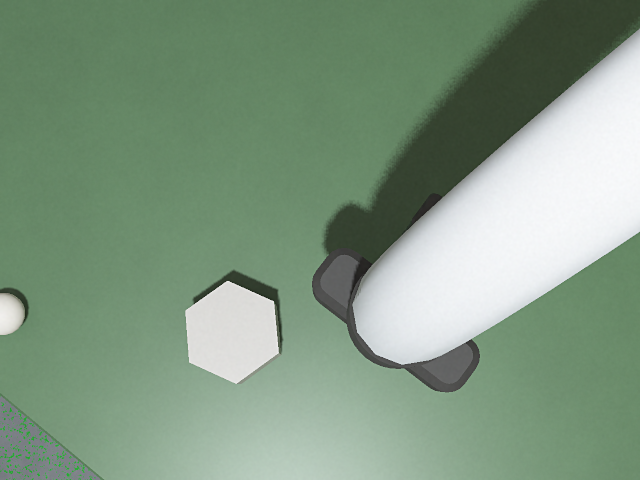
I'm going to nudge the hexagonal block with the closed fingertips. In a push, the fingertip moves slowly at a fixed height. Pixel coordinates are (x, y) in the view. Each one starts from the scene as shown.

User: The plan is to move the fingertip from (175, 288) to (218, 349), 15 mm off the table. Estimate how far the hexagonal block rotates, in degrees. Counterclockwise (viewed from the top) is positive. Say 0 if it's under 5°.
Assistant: 34

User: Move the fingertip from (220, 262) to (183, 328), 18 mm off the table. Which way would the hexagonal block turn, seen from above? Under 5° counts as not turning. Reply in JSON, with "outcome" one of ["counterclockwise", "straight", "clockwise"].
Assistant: {"outcome": "counterclockwise"}

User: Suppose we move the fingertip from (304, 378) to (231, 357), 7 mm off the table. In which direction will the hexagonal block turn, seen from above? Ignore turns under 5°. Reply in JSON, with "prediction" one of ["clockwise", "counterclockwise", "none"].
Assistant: {"prediction": "clockwise"}
